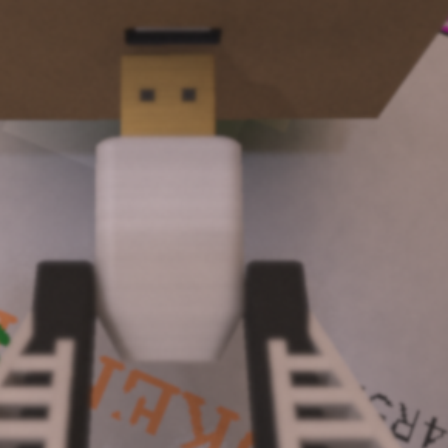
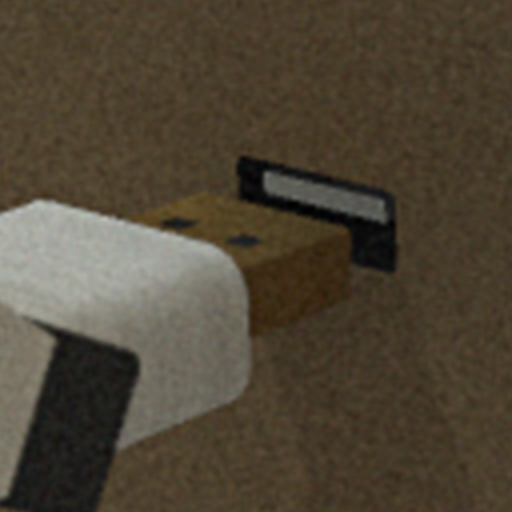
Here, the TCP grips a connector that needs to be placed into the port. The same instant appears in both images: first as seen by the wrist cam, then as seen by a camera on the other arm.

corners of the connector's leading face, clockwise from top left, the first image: (121, 53), (214, 53), (212, 67), (122, 67)
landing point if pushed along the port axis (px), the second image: (307, 232)
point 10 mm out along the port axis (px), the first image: (173, 109)
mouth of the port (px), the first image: (173, 36)
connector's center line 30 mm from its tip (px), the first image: (169, 285)
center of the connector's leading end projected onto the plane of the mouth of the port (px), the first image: (167, 41)
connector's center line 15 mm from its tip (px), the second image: (101, 311)
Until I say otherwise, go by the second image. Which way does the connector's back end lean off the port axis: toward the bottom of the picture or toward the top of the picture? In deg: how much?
0°
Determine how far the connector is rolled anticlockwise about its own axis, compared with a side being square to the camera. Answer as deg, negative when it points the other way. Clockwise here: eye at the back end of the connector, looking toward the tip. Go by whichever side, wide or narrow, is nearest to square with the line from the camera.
-27
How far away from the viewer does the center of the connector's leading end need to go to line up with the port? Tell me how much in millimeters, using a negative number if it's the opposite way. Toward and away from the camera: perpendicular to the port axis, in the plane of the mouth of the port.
-1
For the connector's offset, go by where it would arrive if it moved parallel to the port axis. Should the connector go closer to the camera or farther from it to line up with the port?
Closer
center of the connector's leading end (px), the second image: (277, 244)
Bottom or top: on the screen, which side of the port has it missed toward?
bottom
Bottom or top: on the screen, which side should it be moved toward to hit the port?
top
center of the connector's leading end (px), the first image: (167, 60)
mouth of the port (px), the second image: (315, 213)
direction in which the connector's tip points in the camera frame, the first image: [-0.01, -0.98, 0.21]
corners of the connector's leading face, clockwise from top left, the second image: (202, 189), (352, 227), (354, 300), (205, 259)
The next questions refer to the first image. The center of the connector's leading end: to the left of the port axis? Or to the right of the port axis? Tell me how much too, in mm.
left, 1 mm
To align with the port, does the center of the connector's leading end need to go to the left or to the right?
right
